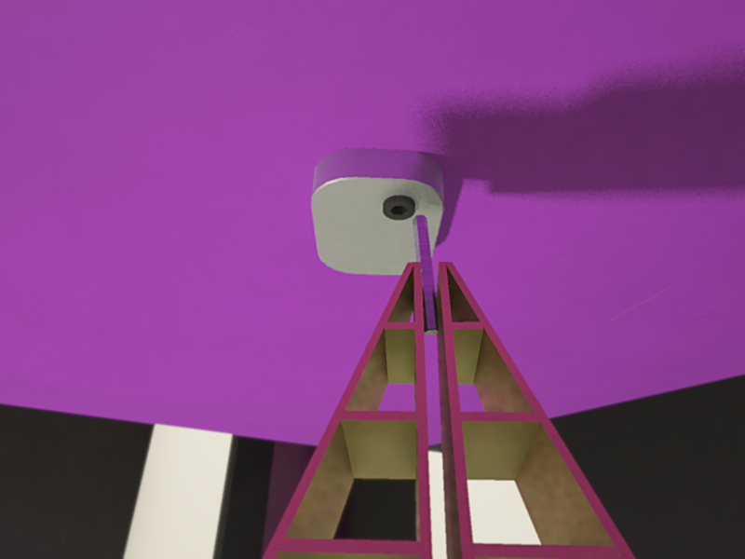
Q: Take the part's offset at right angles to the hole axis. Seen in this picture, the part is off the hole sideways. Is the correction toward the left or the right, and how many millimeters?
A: Toward the left, 5 mm

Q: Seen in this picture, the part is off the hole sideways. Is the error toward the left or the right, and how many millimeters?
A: Toward the right, 5 mm

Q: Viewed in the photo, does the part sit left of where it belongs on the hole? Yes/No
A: No

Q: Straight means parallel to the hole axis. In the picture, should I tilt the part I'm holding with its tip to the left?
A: No

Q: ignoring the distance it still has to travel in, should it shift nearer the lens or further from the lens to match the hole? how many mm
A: further from the lens, 2 mm

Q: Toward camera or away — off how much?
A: 2 mm toward the camera.
